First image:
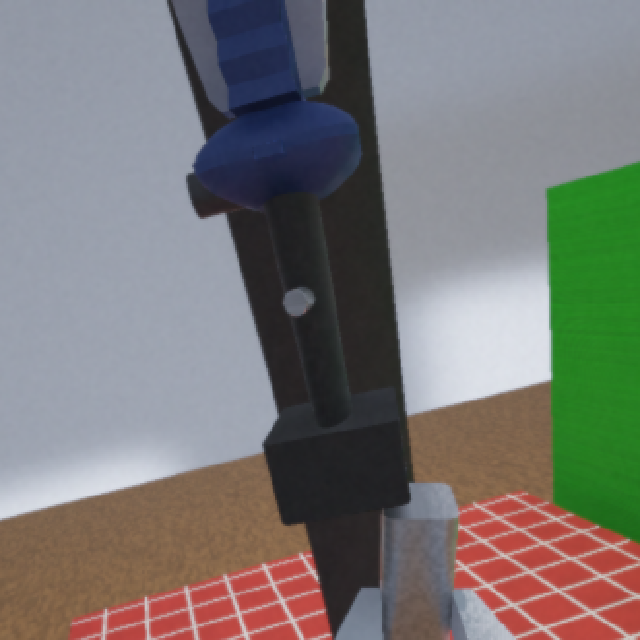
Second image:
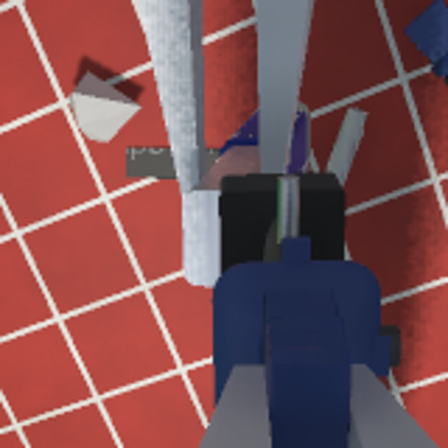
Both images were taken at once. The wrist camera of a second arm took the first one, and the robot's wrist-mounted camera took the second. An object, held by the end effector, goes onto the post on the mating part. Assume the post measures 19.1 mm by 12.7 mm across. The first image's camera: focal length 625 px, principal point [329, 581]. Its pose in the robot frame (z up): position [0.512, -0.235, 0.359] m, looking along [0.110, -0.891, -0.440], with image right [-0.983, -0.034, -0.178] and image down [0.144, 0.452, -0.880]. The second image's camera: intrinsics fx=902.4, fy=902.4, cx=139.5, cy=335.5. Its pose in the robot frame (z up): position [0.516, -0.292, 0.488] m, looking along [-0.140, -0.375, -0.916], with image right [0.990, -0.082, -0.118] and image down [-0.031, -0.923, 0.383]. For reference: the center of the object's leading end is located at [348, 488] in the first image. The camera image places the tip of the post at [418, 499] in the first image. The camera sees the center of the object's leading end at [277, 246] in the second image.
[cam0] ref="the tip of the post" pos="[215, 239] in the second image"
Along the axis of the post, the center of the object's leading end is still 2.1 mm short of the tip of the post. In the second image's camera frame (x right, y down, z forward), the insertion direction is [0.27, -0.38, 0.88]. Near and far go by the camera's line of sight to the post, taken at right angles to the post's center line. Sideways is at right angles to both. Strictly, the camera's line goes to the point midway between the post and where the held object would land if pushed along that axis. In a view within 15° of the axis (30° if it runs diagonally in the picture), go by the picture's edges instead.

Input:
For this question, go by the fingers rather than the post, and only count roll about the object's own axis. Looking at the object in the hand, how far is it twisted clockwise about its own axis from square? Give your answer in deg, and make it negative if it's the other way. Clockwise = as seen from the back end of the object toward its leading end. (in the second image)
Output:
0
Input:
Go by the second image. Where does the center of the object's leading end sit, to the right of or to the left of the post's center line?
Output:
right
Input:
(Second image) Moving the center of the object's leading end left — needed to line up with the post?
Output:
yes
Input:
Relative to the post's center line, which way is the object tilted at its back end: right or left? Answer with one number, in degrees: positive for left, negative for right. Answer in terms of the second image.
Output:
-9
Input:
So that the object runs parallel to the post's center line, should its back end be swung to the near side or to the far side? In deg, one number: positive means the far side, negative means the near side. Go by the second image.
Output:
5
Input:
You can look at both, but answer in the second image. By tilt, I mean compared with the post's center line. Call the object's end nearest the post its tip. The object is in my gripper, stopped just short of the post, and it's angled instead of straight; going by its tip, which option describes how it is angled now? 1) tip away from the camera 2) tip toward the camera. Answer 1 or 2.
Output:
1
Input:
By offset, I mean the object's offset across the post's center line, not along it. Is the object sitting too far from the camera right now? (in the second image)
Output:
No
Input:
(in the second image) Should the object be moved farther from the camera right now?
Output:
Yes
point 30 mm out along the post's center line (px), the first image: [426, 315]
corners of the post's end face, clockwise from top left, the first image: [381, 482], [448, 482], [461, 519], [382, 519]
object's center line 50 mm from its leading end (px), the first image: [282, 156]
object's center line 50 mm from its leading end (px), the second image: [295, 353]
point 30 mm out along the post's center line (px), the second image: [179, 293]
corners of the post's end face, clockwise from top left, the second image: [181, 190], [247, 191], [248, 288], [184, 285]
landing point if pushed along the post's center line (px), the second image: [279, 243]
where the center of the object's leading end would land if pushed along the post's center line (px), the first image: [348, 499]
